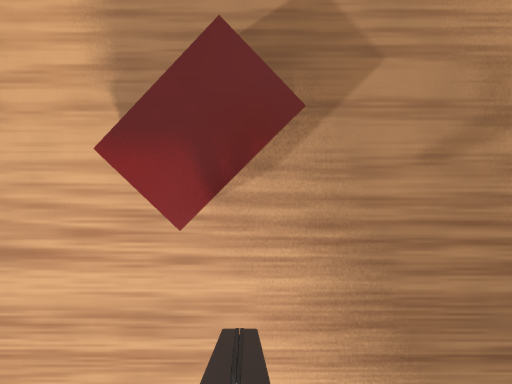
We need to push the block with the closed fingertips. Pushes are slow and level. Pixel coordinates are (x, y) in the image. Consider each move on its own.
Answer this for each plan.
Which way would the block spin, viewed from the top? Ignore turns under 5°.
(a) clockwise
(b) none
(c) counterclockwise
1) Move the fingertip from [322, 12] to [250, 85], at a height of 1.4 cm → b
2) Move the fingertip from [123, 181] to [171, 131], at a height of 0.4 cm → a
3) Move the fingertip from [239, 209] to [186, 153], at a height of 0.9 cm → a
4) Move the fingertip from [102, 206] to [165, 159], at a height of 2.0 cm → b
